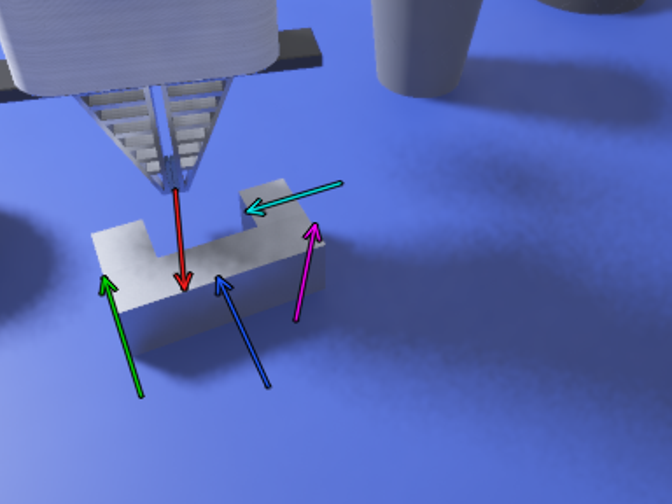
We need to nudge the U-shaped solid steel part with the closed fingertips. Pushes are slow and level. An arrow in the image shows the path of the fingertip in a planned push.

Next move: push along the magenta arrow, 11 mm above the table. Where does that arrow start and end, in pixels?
From (295, 320) to (315, 224)

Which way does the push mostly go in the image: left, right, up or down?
up

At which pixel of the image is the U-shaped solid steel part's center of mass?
(213, 268)

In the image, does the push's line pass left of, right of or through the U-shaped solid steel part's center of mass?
Right of it

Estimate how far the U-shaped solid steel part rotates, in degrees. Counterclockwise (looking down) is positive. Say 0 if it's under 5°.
29
